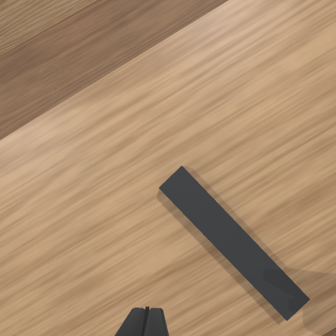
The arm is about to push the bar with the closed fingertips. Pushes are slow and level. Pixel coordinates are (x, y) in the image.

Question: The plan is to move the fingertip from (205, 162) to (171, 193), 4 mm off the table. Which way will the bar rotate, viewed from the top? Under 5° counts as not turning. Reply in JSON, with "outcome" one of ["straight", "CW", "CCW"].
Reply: {"outcome": "CCW"}
